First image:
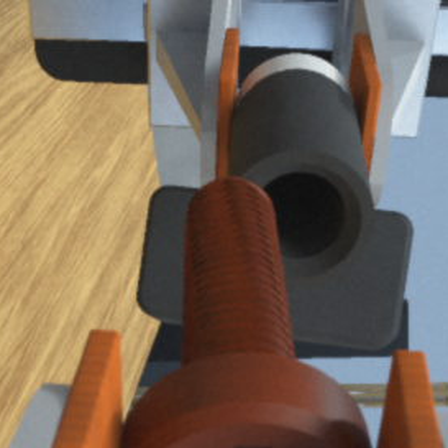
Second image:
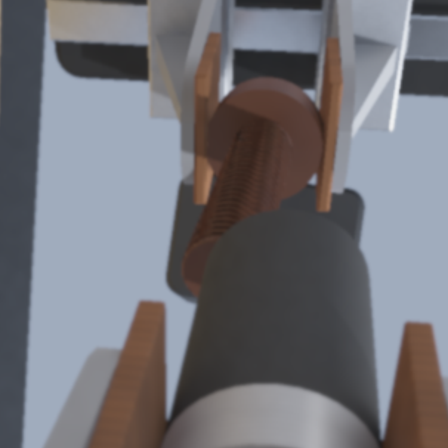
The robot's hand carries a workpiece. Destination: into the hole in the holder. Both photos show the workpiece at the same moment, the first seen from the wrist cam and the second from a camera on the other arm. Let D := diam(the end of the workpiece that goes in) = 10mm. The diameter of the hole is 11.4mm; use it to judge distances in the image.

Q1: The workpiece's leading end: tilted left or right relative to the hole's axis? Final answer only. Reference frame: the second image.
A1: left
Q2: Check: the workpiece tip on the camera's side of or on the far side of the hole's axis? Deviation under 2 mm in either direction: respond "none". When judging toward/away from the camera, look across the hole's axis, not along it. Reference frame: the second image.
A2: far side
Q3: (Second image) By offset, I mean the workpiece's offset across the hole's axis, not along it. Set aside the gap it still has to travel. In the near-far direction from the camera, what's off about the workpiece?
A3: It's too far from the camera.
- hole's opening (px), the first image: [298, 223]
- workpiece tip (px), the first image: [229, 217]
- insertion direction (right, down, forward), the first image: [0.07, -0.61, 0.79]
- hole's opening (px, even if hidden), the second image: [286, 284]
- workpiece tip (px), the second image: [219, 274]
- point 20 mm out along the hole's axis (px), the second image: [292, 205]
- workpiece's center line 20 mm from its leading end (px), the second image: [243, 203]
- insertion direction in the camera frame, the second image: [-0.11, 0.58, -0.81]
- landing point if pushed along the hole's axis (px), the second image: [211, 312]
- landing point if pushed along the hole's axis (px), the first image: [232, 184]
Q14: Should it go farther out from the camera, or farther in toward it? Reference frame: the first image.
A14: Farther out from the camera, 4.9 mm.
